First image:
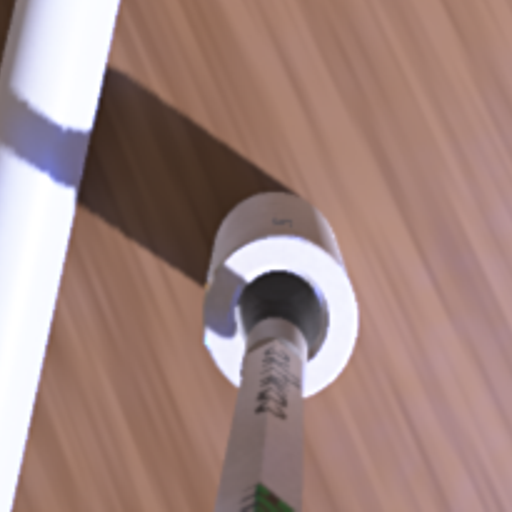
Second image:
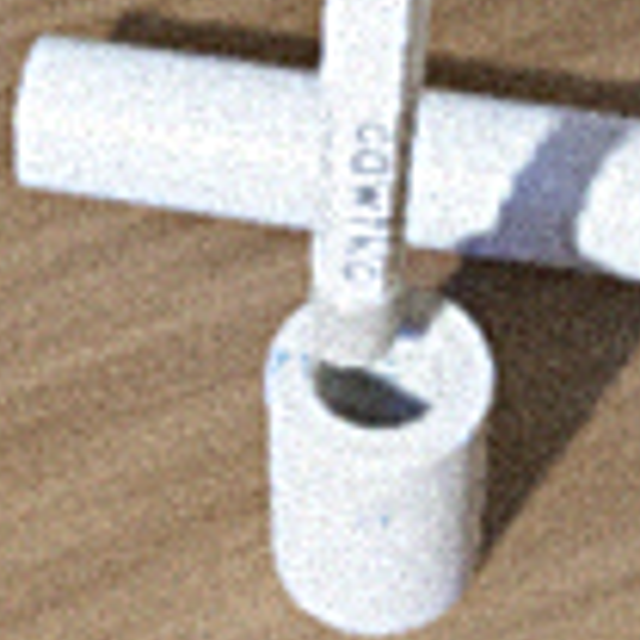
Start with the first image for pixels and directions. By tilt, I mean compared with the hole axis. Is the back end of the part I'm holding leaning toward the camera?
Yes.
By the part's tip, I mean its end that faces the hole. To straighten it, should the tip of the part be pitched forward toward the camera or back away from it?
The tip should be pitched forward toward the camera.
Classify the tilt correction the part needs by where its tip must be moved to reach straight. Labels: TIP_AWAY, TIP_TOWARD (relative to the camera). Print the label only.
TIP_TOWARD
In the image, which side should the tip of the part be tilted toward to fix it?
Left
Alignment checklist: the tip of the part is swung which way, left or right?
right
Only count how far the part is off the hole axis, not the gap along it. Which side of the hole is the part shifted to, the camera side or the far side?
The far side, 3 mm.
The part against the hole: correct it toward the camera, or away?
toward the camera
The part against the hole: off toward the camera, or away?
away
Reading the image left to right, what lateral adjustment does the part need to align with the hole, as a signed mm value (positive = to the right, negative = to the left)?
+1 mm
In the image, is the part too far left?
Yes
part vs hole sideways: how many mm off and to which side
1 mm, left
